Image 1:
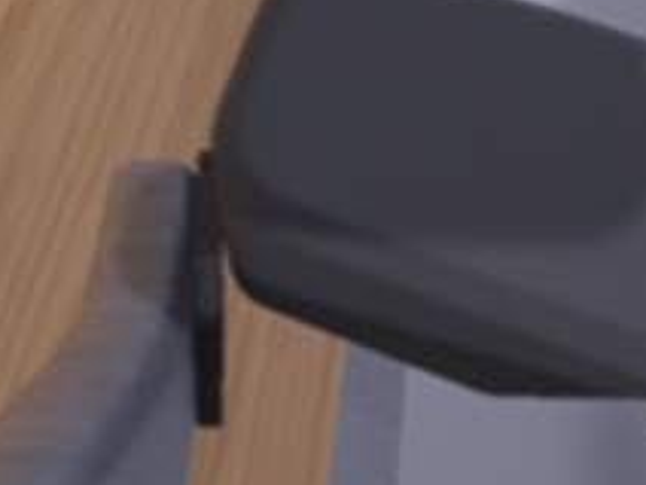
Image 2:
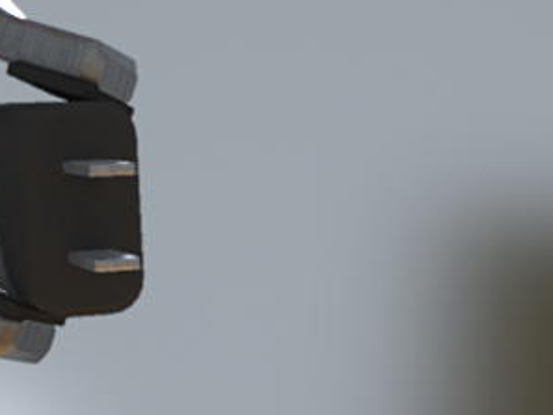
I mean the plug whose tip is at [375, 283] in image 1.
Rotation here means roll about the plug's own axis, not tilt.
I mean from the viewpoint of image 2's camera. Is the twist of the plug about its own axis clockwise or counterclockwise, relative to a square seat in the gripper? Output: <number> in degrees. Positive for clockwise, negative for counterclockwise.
-21
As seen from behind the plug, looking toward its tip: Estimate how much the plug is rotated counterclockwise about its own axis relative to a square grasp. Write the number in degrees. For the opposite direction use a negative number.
-21
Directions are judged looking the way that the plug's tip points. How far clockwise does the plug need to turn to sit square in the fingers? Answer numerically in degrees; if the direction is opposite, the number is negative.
-21
